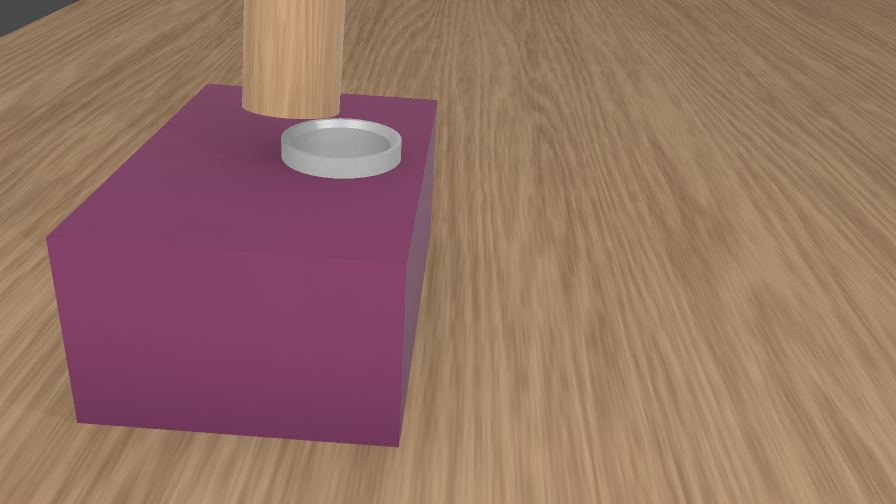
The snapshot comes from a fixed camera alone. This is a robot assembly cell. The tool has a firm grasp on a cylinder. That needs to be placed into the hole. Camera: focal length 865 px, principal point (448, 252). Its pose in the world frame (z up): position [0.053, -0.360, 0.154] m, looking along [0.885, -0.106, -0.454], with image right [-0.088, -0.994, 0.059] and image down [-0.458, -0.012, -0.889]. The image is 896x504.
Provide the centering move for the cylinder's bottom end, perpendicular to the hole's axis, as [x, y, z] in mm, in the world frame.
[-1.0, -15.4, 0.0]
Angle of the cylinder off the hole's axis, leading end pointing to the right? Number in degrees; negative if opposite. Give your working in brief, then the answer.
Leading end at (291, 108)
30 mm back along its center line: (294, 6)
If it were straight, that would be at (288, 8)
The difference has a component of 5.9 px to the right
At about 3.5 px/mm, that's 5.9 / 3.5 = 1.7 mm
Its rear end leans asin(1.7 / 30) = 3° that way, so its leading end points to the left
Answer: -3
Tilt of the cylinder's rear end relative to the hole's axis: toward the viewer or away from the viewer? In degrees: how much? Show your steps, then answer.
Leading end at (291, 108)
30 mm back along its center line: (294, 6)
If it were straight, that would be at (288, 8)
The difference has a component of 2.6 px away from the viewer
At about 0.73 px/mm, that's 2.6 / 0.73 = 3.6 mm
Its rear end leans asin(3.6 / 30) = 7° that way, so its leading end points toward the viewer
Answer: 7 degrees away
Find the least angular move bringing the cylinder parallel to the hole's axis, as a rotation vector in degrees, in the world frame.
[-3, -7, 0]
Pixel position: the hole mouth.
(341, 137)
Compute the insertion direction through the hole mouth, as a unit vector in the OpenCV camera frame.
[-0.06, 0.89, 0.45]
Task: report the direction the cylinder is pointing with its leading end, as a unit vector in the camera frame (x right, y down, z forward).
[-0.10, 0.94, 0.34]
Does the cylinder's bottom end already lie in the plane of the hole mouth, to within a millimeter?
no
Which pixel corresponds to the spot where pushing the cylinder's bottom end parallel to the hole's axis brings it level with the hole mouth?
(291, 135)
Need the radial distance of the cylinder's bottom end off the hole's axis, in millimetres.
15.4
